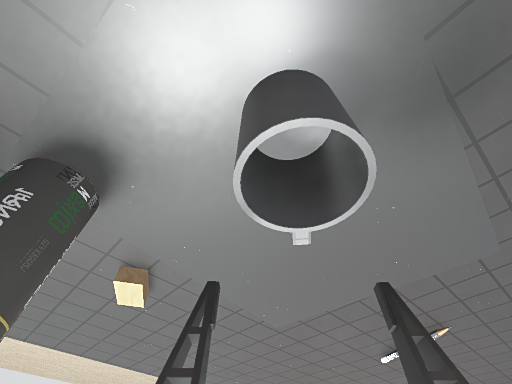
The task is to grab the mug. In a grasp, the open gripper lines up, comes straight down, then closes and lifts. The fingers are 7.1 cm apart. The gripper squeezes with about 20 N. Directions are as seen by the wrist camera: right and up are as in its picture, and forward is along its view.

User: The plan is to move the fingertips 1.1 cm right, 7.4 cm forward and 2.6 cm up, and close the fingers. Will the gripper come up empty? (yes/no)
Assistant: no

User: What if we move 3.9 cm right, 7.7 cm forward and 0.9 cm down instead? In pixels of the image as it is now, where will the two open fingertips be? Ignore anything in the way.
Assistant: (284, 259) and (378, 260)

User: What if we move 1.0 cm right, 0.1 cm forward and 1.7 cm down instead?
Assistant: (242, 320) and (395, 321)
